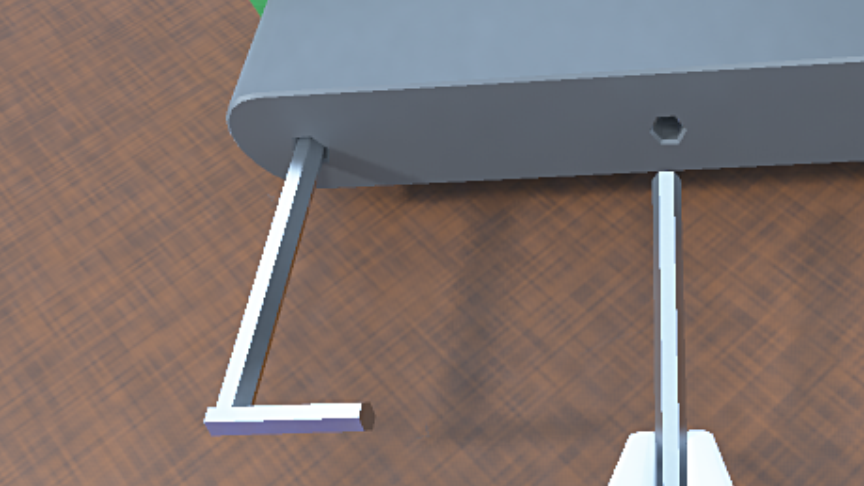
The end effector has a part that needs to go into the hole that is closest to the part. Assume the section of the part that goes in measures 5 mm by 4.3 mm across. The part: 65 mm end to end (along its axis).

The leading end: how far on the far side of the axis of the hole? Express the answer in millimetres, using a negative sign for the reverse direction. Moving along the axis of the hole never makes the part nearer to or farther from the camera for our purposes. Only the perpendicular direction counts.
+0.1
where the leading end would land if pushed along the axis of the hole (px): (668,130)
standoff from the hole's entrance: 11.3 mm
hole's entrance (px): (667,130)
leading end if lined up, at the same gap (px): (666,177)
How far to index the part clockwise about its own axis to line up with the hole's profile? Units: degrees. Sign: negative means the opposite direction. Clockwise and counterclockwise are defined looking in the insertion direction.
-4.7
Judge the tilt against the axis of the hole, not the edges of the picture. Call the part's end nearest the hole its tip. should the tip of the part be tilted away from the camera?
yes
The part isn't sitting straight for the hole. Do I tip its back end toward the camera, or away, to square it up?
Toward
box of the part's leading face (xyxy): [653, 169, 680, 186]
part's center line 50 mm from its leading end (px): (671,449)
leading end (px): (666,178)
